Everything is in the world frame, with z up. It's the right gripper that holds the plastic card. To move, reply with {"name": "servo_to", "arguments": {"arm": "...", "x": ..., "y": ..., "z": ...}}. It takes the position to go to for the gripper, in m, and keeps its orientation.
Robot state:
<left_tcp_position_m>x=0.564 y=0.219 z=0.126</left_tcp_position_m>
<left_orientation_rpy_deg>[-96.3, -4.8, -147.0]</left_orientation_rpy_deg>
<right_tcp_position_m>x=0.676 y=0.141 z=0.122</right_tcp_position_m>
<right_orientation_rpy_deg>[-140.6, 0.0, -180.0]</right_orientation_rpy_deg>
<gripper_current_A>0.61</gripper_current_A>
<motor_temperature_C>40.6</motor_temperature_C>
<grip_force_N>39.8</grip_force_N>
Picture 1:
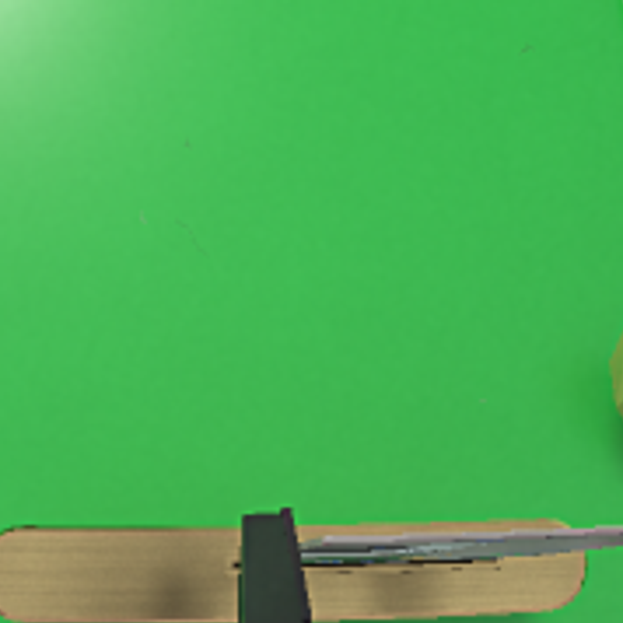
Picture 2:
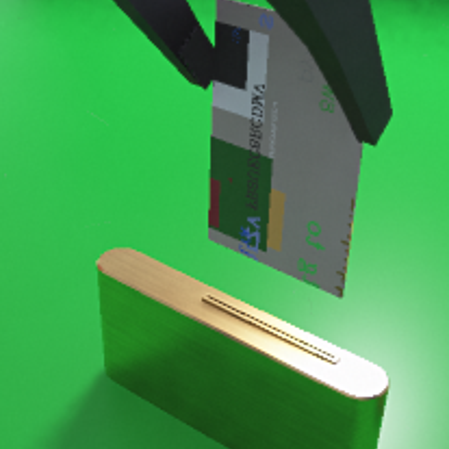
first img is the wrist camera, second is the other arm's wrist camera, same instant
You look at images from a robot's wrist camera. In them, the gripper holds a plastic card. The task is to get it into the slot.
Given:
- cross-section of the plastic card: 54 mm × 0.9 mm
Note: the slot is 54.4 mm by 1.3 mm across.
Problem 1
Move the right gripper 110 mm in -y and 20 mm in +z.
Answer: {"name": "servo_to", "arguments": {"arm": "right", "x": 0.676, "y": 0.031, "z": 0.142}}
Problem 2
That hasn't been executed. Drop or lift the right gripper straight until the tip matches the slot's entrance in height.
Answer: {"name": "servo_to", "arguments": {"arm": "right", "x": 0.676, "y": 0.141, "z": 0.098}}
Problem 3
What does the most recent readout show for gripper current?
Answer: 0.61 A
